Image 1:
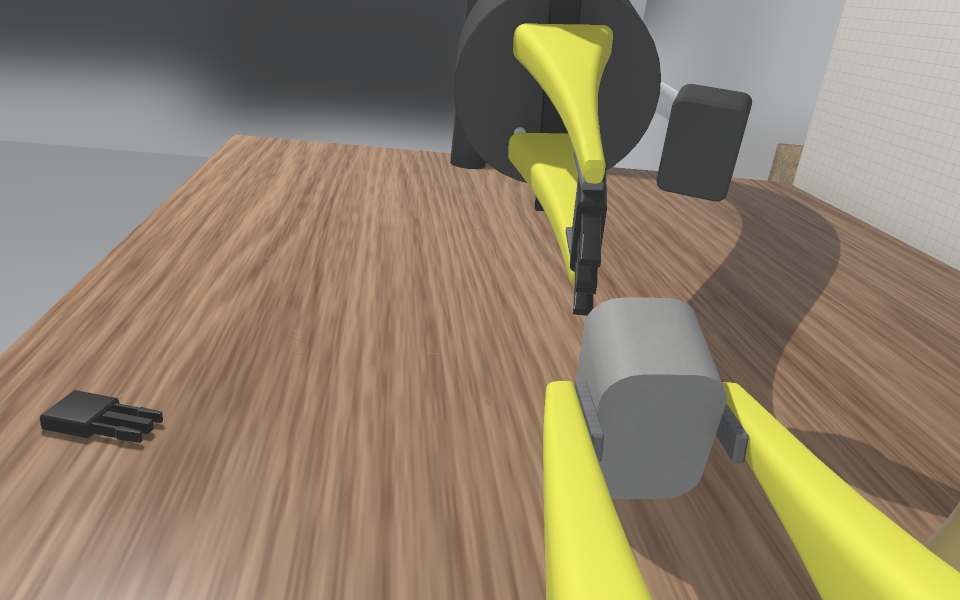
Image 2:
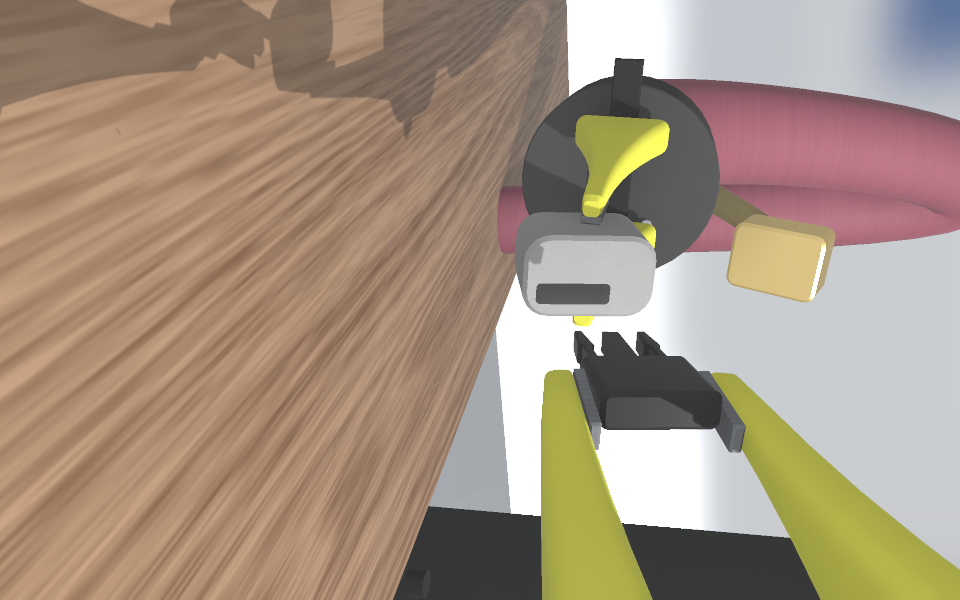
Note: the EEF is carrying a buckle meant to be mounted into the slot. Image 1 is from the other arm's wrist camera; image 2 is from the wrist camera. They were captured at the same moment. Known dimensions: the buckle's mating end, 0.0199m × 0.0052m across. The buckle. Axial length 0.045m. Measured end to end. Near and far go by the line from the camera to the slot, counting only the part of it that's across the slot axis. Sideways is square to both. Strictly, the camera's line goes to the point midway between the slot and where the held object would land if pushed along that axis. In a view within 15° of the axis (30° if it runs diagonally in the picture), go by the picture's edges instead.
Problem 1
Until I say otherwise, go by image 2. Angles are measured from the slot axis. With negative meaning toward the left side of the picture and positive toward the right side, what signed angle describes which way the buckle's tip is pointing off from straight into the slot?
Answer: -4°
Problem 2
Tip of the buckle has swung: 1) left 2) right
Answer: 1
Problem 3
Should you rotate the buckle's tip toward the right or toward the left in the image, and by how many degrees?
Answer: Toward the right, 4°
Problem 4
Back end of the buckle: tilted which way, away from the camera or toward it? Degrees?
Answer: Toward the camera, 7°
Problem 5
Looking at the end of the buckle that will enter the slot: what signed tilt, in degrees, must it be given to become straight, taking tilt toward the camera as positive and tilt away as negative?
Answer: 7°
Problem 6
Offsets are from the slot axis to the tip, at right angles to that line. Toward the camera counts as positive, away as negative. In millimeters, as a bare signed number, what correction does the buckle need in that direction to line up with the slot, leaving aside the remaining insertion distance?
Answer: 4
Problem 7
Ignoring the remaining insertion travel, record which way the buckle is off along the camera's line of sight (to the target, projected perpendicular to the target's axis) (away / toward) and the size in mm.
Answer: Away, 4 mm
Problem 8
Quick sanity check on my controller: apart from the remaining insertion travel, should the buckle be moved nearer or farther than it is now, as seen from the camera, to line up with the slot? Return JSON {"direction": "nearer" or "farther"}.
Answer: {"direction": "nearer"}
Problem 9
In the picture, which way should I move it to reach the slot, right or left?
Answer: left
